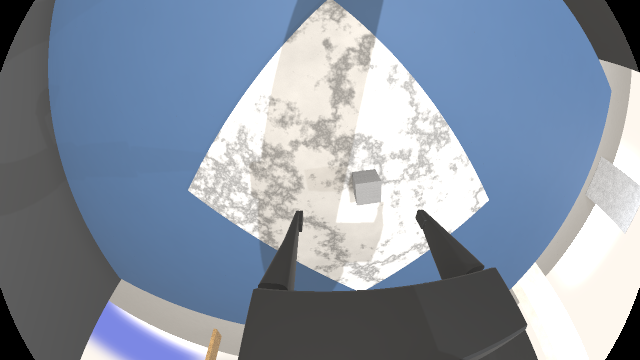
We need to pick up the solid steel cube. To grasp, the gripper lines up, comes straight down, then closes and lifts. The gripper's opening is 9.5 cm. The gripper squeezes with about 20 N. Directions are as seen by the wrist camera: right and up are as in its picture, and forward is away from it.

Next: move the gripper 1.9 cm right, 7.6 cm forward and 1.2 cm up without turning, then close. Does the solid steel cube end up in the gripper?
Yes.

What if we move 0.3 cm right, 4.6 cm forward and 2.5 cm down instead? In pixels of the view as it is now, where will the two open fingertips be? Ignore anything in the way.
(310, 230) and (399, 229)

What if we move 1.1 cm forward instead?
(304, 212) and (411, 211)

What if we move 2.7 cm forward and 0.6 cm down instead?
(305, 216) and (404, 215)

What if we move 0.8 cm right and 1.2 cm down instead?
(313, 230) and (423, 227)

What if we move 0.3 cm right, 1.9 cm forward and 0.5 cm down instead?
(308, 217) and (410, 215)

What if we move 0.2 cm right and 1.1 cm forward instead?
(306, 212) and (413, 211)
